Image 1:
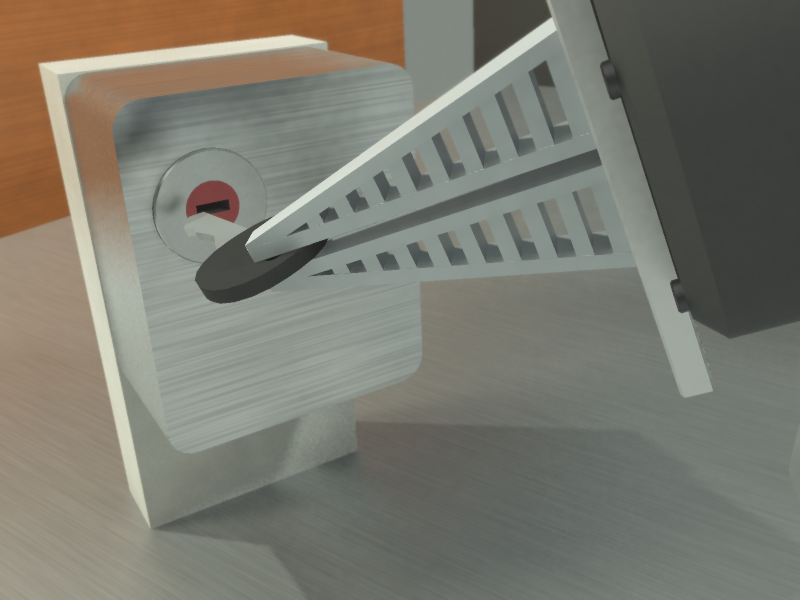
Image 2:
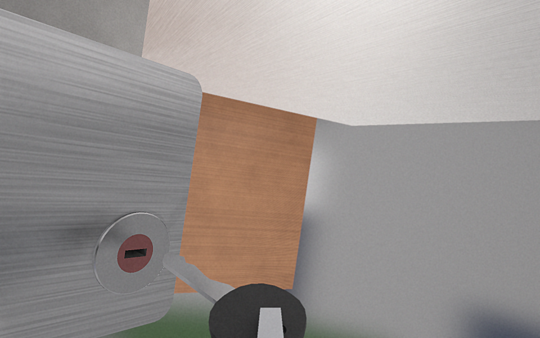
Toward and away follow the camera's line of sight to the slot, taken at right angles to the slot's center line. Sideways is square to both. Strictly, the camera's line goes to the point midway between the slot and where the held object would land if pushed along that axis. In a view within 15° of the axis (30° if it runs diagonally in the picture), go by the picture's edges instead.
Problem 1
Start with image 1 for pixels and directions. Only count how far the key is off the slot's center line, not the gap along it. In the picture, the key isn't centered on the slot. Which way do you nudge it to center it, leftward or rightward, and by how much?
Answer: Rightward, 8.4 mm
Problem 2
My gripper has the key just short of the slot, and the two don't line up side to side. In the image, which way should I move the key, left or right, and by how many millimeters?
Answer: Right, 8.4 mm
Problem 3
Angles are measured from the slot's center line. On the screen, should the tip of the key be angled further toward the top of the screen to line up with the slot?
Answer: Yes
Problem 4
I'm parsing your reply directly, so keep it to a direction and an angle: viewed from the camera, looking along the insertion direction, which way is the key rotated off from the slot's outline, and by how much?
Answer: counterclockwise 21°
